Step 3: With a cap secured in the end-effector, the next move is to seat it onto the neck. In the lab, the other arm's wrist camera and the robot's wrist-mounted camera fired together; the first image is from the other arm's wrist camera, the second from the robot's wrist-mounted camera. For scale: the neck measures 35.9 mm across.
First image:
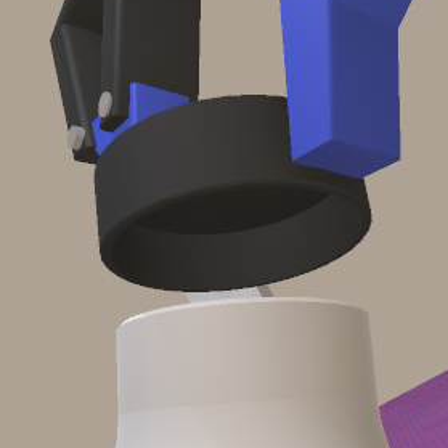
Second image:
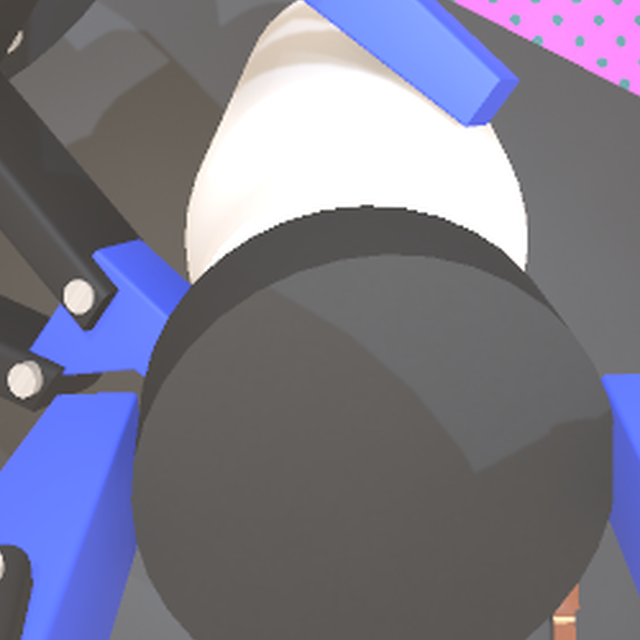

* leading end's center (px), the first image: (237, 246)
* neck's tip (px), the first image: (242, 322)
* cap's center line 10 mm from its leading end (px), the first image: (228, 186)
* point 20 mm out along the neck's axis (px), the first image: (234, 191)
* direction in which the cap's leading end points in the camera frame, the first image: [0.14, 0.94, -0.30]
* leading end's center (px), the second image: (359, 410)
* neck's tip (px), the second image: (359, 354)
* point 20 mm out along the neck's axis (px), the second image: (362, 465)
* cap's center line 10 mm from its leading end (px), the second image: (376, 471)
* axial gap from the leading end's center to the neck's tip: 11.3 mm
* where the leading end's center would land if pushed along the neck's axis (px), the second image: (358, 353)
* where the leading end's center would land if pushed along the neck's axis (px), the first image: (242, 322)

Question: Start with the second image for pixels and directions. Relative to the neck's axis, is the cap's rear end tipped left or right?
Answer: right

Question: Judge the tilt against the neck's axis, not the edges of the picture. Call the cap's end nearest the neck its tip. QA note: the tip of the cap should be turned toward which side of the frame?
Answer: Right
